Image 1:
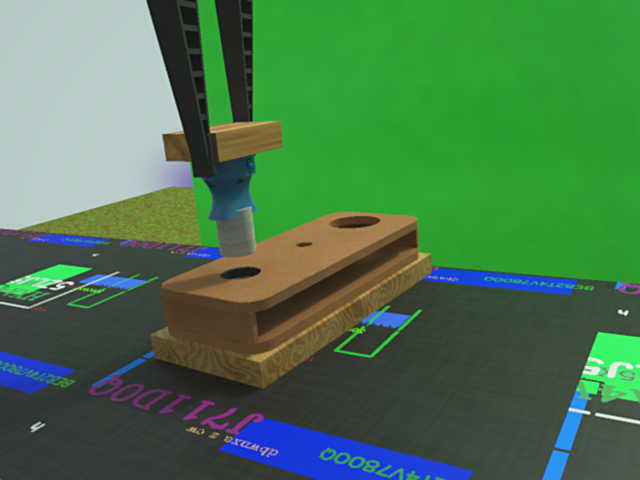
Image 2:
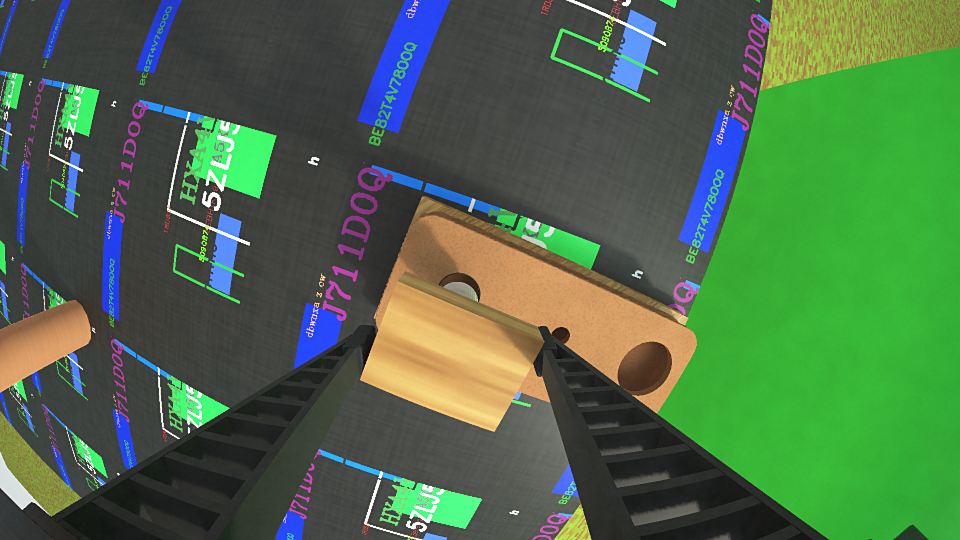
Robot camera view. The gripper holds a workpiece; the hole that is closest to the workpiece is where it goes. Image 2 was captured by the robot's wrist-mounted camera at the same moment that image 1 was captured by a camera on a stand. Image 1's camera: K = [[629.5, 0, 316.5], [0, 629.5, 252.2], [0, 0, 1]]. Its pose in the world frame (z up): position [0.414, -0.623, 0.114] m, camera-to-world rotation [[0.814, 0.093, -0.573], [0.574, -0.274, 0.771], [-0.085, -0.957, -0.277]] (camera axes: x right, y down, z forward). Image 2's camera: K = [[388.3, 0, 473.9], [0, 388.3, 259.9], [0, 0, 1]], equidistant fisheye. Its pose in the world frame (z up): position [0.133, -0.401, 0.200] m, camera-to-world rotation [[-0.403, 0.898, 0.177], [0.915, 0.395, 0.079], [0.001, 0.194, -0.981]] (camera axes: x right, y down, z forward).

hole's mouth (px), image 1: x=240, y=273
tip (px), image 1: x=238, y=252
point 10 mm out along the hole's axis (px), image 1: x=238, y=255
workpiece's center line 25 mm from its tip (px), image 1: x=232, y=207
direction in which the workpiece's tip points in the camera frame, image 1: [0.09, 0.96, 0.28]
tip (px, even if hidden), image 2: x=457, y=301
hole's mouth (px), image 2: x=458, y=294
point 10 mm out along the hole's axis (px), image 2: x=457, y=299
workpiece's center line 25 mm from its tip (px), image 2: x=454, y=319
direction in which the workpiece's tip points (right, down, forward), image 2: [0.00, -0.19, 0.98]
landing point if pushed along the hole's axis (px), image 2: x=458, y=294
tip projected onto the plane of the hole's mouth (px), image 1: x=240, y=273
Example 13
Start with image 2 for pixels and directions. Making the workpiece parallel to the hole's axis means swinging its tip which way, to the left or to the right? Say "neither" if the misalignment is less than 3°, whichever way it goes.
neither
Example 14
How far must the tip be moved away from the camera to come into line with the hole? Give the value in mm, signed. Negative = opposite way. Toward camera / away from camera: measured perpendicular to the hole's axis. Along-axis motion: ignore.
-0.1
